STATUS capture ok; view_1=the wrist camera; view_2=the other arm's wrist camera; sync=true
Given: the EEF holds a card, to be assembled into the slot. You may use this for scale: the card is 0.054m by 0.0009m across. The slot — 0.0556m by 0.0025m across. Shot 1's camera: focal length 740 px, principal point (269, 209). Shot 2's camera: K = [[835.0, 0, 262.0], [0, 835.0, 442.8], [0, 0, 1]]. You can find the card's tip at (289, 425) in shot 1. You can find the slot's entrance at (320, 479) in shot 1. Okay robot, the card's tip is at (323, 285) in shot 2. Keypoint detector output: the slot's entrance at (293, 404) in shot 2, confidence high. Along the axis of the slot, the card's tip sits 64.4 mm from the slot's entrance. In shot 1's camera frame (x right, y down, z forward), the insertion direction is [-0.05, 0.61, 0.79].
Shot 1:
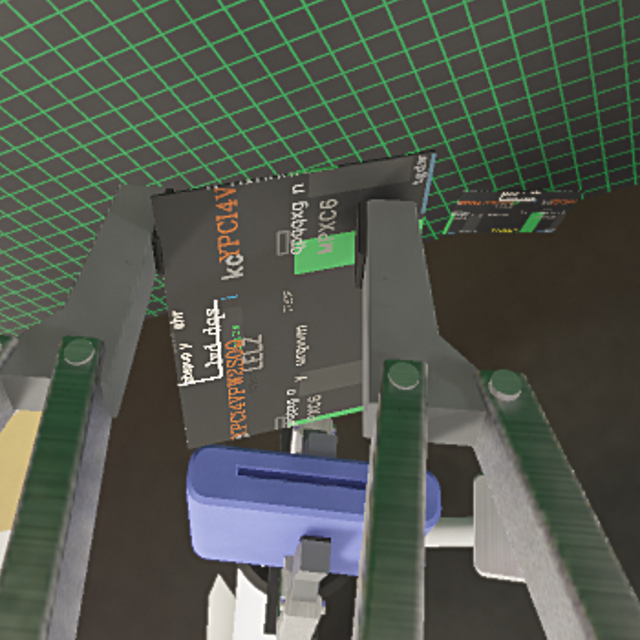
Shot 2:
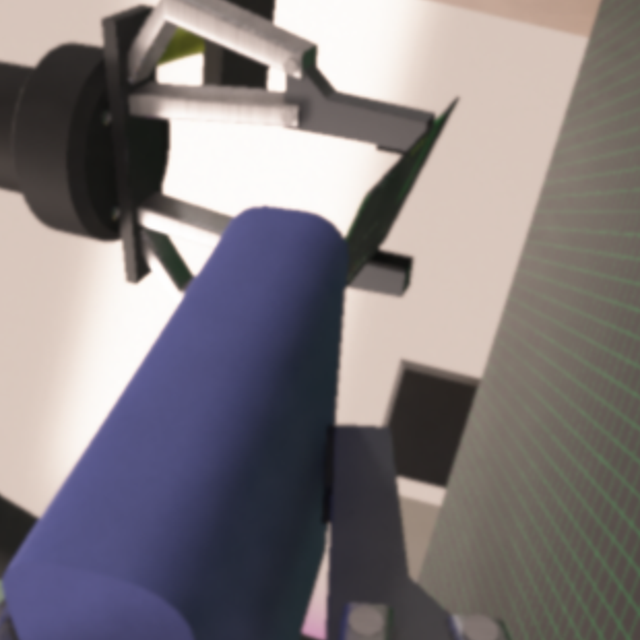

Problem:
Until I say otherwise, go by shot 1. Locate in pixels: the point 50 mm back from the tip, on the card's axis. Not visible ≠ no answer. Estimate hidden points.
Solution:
(294, 300)

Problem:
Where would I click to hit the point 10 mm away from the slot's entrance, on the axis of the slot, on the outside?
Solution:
(323, 469)

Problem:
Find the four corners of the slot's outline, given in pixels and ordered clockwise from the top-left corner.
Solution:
(238, 466), (402, 485), (402, 492), (237, 474)

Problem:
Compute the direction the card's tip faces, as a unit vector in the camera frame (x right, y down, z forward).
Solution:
[0.00, 0.74, 0.68]

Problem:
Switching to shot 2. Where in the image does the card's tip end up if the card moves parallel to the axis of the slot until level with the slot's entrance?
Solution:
(252, 451)

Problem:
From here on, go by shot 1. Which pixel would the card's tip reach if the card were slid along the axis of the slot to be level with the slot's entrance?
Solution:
(275, 500)

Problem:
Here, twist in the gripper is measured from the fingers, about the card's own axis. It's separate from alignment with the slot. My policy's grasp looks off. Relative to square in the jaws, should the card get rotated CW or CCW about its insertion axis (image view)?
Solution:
CW

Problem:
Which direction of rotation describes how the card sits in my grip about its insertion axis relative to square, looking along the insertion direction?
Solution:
Counterclockwise

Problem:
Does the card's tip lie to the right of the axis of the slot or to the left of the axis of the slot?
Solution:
left

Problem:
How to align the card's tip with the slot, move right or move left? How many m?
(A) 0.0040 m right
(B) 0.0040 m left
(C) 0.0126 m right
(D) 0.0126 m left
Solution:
C

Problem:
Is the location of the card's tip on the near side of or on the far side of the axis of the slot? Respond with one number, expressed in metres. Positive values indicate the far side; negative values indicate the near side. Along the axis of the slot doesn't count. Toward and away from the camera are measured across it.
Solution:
-0.0110

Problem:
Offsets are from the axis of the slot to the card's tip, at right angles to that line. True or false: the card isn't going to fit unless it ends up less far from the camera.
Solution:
False

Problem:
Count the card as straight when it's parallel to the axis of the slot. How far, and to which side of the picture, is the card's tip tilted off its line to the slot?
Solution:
6° to the right

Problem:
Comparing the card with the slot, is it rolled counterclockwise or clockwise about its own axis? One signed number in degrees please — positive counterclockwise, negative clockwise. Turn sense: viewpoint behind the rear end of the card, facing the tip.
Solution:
19

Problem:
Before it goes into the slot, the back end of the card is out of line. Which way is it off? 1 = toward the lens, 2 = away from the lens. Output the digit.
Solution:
2

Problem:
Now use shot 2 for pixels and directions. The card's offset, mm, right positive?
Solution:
-4.0 mm
